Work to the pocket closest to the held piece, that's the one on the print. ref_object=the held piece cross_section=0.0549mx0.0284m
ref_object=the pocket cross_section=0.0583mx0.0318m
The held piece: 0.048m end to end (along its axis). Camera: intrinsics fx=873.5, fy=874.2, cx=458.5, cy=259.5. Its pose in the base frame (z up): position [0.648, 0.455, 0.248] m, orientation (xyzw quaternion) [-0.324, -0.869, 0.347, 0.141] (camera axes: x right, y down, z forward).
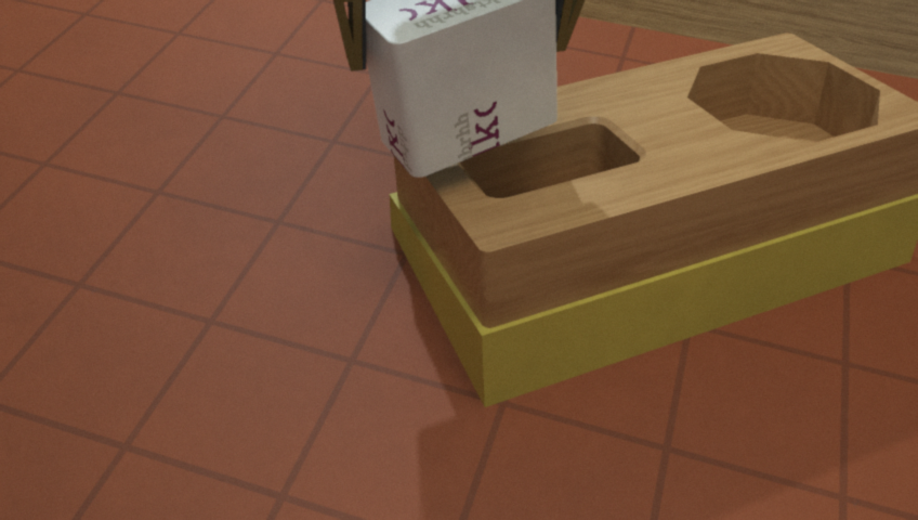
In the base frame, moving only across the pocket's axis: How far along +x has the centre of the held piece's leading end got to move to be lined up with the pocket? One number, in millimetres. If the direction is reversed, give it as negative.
-23.8

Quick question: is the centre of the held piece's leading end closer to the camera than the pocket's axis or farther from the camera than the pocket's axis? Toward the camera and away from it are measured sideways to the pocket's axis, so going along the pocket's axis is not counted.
Closer

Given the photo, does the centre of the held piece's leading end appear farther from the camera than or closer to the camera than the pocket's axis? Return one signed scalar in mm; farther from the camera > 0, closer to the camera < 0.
-6.0

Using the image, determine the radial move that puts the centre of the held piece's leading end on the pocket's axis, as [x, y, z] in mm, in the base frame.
[-23.8, 14.5, 1.0]

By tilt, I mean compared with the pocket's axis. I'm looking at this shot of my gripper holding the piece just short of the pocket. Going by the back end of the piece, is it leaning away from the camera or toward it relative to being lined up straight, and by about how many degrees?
Toward the camera, 6°

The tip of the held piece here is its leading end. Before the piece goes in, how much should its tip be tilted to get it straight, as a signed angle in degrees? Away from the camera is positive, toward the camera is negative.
-6°

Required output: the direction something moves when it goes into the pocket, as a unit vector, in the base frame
[0.05, 0.15, -0.99]

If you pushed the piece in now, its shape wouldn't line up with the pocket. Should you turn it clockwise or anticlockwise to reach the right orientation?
Turn it clockwise.

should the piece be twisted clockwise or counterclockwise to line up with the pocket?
clockwise

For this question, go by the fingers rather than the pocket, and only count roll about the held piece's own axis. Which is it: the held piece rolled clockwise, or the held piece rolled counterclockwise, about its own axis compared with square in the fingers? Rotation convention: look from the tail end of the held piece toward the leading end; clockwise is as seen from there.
Counterclockwise

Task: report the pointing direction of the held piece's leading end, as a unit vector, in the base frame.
[-0.06, 0.10, -0.99]

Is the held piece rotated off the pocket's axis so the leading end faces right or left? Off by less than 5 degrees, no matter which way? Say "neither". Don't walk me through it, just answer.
neither

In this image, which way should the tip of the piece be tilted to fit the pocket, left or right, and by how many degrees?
Left, 3 degrees

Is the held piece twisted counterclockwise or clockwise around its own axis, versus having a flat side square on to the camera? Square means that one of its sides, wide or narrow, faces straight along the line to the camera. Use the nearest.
Counterclockwise

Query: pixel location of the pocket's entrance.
(549, 154)

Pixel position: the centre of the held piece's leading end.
(469, 129)

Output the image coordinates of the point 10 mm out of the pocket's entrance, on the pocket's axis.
(550, 129)

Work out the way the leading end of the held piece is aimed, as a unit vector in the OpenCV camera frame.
[0.09, 0.72, 0.69]

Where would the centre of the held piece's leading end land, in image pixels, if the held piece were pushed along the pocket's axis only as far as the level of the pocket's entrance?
(470, 164)
